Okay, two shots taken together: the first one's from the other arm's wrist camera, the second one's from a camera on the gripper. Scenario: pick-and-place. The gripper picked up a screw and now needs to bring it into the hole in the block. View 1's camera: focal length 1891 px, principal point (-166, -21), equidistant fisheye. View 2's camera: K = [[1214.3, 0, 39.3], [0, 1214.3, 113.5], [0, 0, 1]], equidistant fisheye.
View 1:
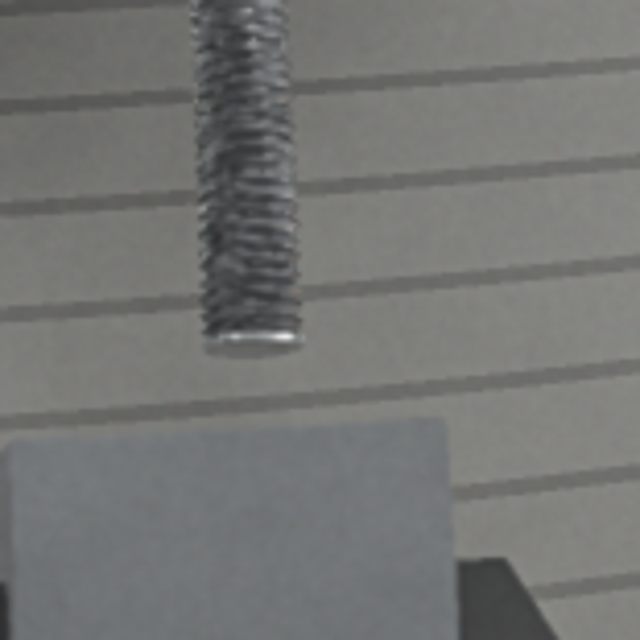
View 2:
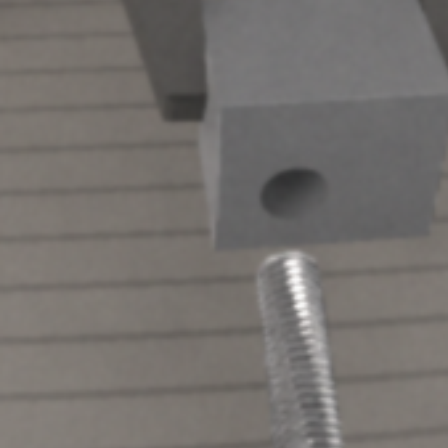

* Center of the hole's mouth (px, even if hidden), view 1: (253, 444)
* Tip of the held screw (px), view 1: (252, 349)
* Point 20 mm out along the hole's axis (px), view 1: (236, 172)
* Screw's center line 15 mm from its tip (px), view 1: (245, 158)
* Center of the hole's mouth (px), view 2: (294, 194)
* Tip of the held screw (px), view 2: (288, 270)
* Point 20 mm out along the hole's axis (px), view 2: (320, 316)
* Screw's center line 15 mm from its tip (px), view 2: (299, 371)
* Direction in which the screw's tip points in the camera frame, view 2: [0.04, -0.68, 0.73]
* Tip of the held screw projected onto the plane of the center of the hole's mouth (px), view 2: (279, 227)
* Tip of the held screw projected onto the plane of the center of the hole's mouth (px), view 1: (258, 449)
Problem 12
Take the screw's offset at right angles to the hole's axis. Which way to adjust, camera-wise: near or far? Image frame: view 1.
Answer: Near.
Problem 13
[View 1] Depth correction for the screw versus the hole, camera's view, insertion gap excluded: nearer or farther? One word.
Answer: nearer
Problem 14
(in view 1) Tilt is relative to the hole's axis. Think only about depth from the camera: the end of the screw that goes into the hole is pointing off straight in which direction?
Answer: Toward the camera
